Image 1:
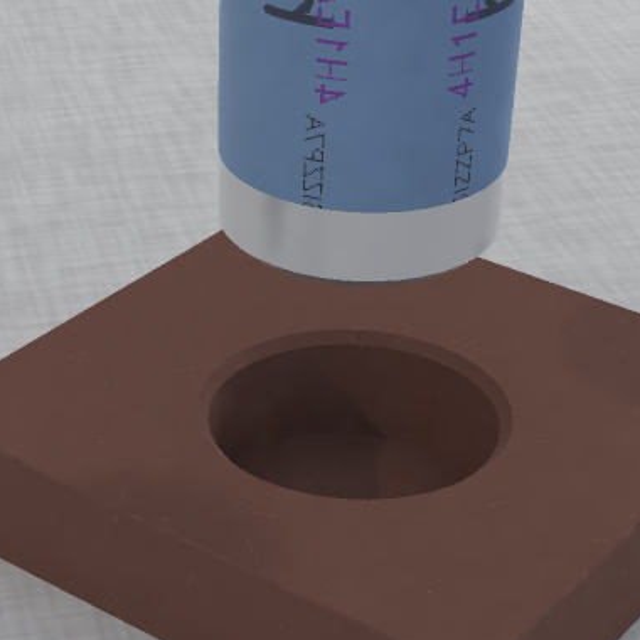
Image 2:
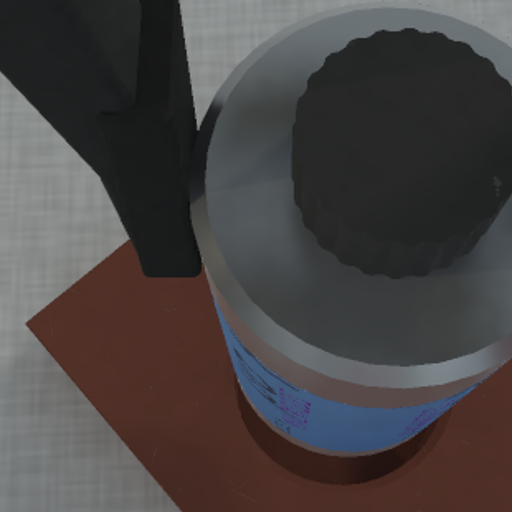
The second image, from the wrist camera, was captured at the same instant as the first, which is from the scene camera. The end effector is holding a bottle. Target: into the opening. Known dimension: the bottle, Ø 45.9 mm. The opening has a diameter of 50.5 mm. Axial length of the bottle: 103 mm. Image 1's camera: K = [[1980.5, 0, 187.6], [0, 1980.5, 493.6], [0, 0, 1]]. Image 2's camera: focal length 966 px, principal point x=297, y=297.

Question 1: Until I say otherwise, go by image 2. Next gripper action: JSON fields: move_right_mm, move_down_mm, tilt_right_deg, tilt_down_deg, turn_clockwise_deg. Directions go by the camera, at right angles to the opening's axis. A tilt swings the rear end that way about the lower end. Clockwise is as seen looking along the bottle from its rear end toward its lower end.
{"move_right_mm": 0.9, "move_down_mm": 1.0, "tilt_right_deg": 0, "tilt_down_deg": 0, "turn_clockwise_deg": 0}
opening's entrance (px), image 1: x=354, y=409
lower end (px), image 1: x=358, y=224
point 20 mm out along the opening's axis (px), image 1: x=360, y=307
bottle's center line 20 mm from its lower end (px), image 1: x=364, y=109
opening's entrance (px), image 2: x=340, y=375
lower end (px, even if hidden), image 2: x=345, y=342
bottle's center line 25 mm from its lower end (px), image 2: x=354, y=314
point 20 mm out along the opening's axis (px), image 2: x=345, y=360
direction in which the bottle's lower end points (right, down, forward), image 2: [-0.01, 0.24, 0.97]
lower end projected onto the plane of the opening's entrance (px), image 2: x=336, y=371
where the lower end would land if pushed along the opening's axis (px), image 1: x=347, y=406
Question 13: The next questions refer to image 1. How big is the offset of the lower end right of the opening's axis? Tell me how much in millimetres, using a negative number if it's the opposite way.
-1.1
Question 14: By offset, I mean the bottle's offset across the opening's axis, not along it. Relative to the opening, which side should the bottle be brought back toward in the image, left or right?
Right
